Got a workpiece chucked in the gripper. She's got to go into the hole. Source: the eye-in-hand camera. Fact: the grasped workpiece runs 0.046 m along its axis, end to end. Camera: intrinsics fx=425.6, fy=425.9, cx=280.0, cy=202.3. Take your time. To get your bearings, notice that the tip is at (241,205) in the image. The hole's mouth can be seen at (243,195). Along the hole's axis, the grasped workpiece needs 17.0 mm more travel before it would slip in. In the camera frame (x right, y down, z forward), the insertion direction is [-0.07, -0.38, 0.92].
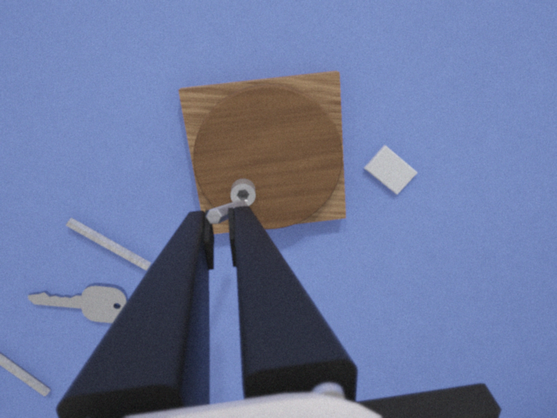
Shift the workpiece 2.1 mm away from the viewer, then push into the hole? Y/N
No. Swing the workpiece's rear end 11 deg to the right and 18 deg away from the viewer, pivoting on its tip. Turn it 2 deg anticlockwise, as seen from its rear end. Then make that move, and slide it straight in.
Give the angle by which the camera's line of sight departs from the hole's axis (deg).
21
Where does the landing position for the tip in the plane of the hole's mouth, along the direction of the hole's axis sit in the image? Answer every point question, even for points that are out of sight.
(242,191)
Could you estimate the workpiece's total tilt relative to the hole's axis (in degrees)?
21
